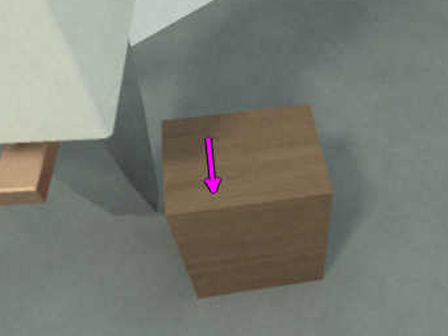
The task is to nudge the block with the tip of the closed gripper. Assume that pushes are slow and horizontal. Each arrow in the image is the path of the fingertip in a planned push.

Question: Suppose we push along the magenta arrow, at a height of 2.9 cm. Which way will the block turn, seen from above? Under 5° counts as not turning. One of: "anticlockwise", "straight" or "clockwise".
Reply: anticlockwise
